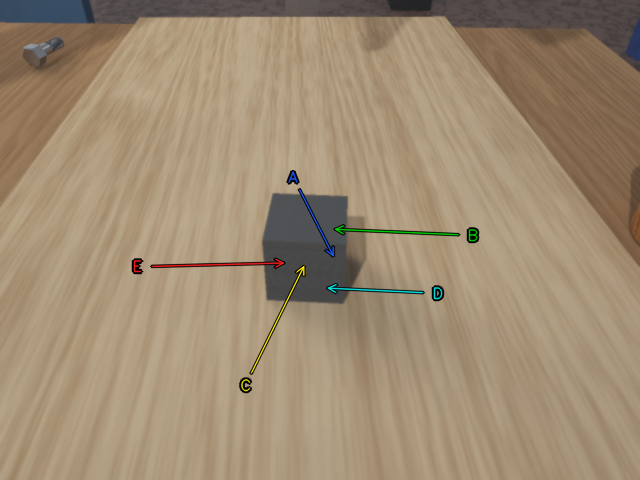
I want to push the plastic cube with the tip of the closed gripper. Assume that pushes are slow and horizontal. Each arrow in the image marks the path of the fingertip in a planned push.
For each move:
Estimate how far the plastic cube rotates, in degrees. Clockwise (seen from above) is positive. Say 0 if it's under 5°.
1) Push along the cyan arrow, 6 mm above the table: 37
